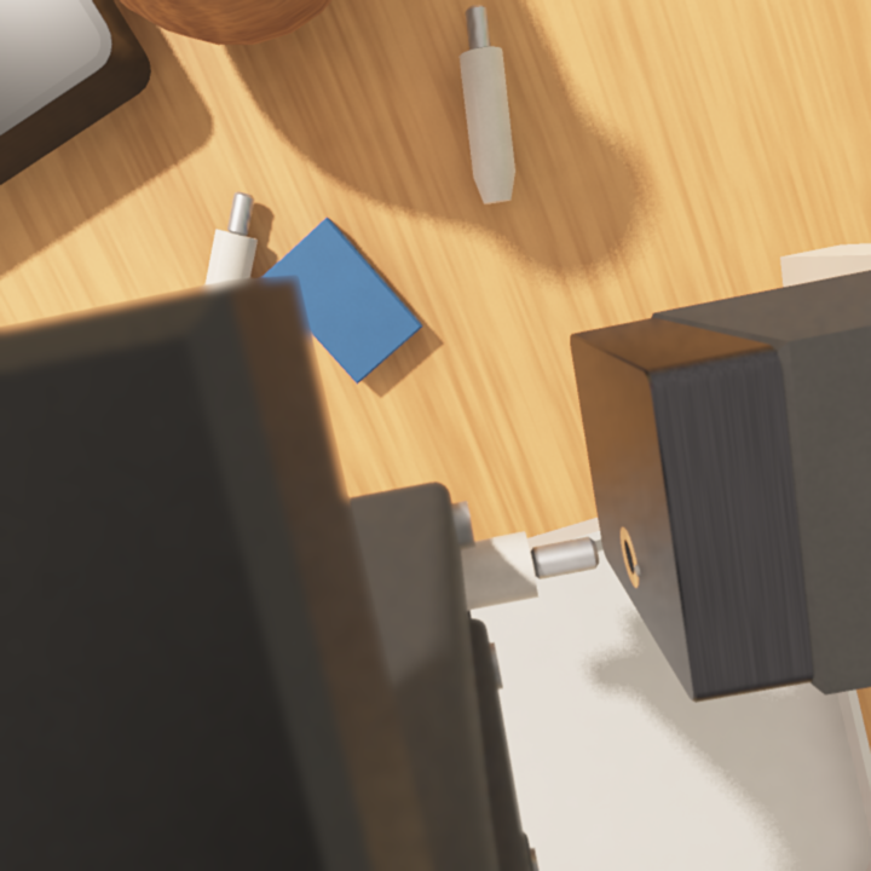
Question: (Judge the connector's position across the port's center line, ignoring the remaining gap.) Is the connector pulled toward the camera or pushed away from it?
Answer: pulled
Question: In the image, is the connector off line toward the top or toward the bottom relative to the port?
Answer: Toward the top
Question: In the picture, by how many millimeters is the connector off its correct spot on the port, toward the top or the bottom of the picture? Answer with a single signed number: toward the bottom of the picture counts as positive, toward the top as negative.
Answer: -1.8 mm
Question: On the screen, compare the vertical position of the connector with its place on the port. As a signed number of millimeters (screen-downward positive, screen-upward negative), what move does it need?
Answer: +1.8 mm
